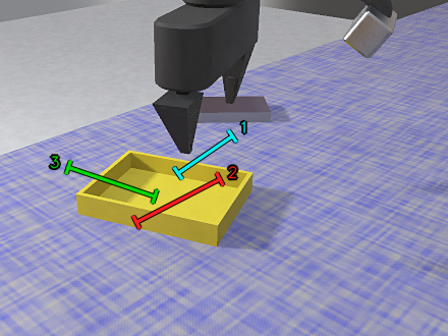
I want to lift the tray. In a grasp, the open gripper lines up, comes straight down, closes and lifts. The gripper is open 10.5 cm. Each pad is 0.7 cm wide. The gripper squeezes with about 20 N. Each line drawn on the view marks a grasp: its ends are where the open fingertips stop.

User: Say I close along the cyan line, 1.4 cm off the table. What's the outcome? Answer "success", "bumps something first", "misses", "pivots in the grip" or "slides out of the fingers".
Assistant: success
